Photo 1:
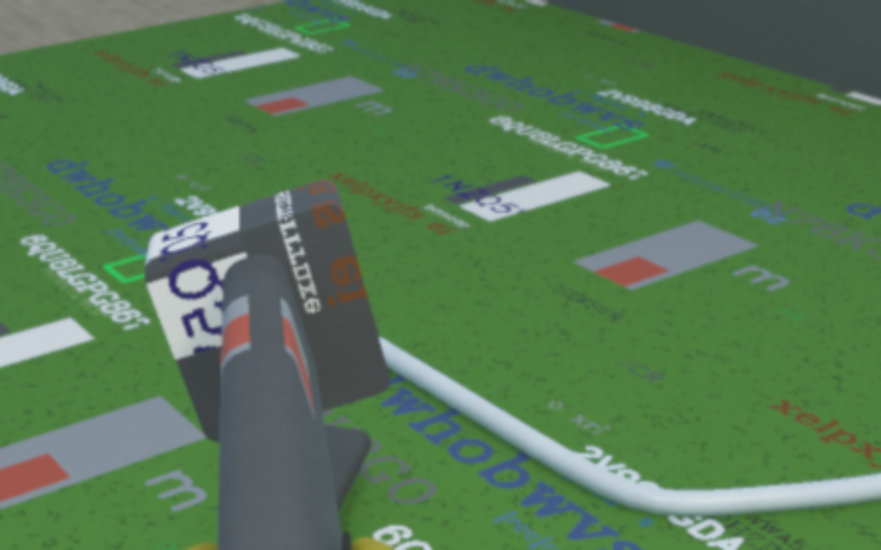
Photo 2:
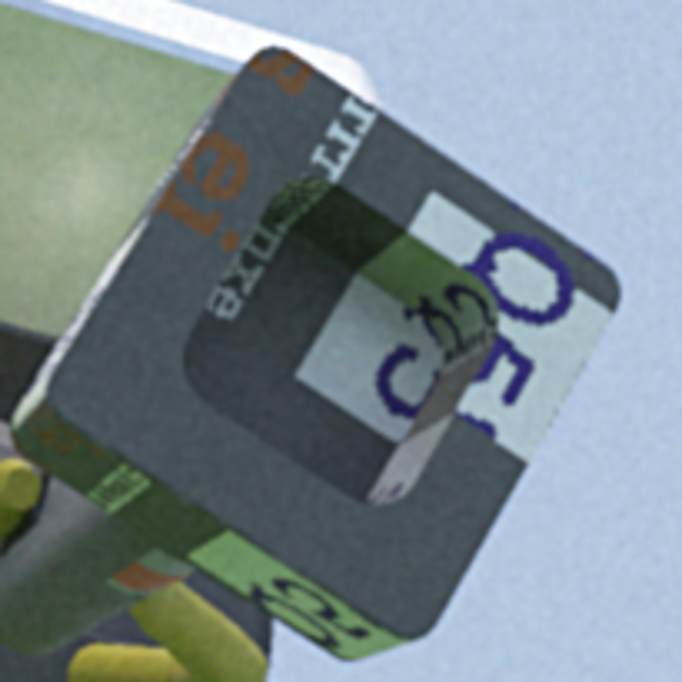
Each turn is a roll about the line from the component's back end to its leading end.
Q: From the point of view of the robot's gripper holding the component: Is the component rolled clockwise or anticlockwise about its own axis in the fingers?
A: anticlockwise
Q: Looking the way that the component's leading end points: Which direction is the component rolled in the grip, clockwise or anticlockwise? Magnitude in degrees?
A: anticlockwise, 16°
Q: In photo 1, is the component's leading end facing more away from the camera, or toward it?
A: away
